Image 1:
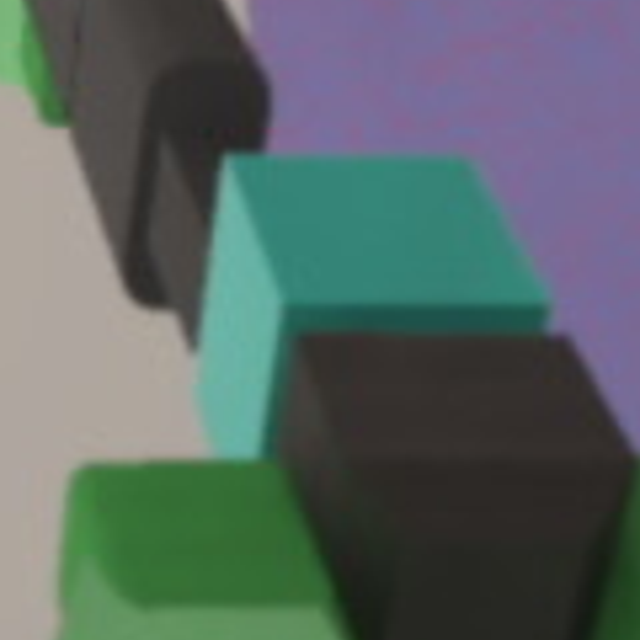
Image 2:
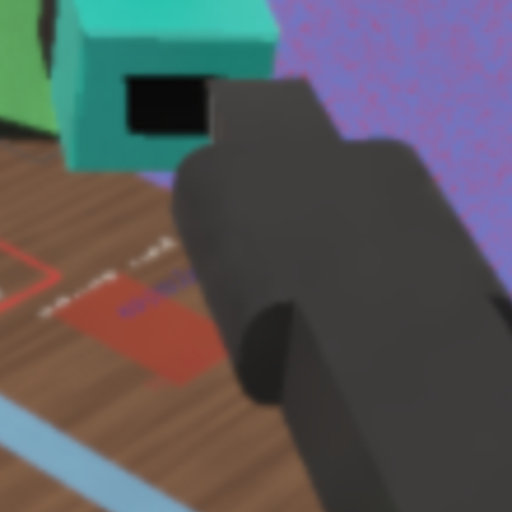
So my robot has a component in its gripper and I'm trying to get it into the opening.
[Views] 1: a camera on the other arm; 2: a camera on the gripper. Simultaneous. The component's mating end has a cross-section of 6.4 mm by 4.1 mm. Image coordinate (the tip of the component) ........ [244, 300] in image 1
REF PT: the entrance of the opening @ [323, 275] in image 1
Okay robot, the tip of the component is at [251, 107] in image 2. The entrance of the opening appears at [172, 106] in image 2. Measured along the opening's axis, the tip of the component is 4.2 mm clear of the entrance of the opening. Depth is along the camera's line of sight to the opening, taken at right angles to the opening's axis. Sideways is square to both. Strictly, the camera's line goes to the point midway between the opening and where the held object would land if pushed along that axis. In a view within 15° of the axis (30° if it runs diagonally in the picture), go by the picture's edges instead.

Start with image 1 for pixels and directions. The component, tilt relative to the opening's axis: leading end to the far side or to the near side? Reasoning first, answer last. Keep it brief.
Leading end at [244, 300]
30 mm back along its center line: [128, 38]
If it were straight, that would be at [143, 18]
The difference has a component of 13.2 px to the far side
At about 15.21 px/mm, that's 13.2 / 15.21 = 0.9 mm
Its tail end leans asin(0.9 / 30) = 2° that way, so its leading end points to the near side
So: Near side
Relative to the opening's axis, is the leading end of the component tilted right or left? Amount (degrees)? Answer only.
Right, 2°
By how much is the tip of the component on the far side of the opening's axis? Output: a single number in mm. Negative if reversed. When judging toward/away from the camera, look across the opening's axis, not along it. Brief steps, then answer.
Image 1: leading end at [244, 300], opening at [323, 275]
Image 2: leading end at [251, 107], opening at [172, 106]
Let g be the gap along the axis, d the offset away from image 1's camera, and s the offset to the right in image 1
s ≈ -3.7 mm
In image 1 it looks 0.2 mm out along the axis: 0.58 g - 0.82 d - 0.02 s = 0.2
In image 2 it looks 1.7 mm out along the axis: 0.48 g + 0.64 d + 0.6 s = 1.7
Solving: g = 4.3 mm, d = 2.9 mm
So: 2.9
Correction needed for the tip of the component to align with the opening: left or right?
Right
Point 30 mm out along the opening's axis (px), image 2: [258, 366]
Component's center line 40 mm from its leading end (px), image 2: [451, 486]
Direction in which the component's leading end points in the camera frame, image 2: [-0.06, -0.53, 0.85]
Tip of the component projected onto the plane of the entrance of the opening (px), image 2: [239, 77]
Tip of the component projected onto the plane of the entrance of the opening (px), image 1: [262, 351]
